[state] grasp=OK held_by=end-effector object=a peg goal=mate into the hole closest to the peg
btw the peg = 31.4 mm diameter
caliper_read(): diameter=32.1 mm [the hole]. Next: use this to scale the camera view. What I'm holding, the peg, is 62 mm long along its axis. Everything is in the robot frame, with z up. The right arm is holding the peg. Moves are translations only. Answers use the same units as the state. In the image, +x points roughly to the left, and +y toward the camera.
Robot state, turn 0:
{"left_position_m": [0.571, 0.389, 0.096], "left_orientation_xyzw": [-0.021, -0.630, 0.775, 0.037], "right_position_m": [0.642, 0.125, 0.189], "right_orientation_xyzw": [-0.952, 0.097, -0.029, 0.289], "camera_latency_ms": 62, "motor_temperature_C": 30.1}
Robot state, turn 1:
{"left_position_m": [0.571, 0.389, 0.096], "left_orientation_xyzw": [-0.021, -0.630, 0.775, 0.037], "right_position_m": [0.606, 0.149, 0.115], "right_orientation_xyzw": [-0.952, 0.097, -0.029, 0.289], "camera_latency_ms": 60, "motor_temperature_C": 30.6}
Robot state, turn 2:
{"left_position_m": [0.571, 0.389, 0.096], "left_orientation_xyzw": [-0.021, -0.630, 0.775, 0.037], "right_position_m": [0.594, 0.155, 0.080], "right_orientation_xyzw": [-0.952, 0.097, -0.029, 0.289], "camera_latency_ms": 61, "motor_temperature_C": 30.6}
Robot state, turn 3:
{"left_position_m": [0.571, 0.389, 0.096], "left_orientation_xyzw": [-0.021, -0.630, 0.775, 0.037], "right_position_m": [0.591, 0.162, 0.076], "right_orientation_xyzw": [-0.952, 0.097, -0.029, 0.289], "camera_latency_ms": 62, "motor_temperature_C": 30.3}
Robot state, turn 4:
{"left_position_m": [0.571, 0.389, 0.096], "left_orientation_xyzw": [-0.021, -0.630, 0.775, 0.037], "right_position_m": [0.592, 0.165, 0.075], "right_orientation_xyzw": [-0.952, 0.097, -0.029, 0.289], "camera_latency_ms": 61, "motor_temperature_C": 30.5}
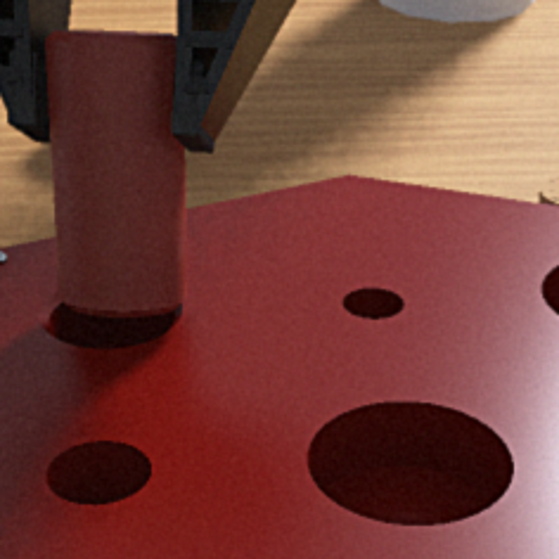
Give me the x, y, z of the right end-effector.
[0.592, 0.165, 0.075]
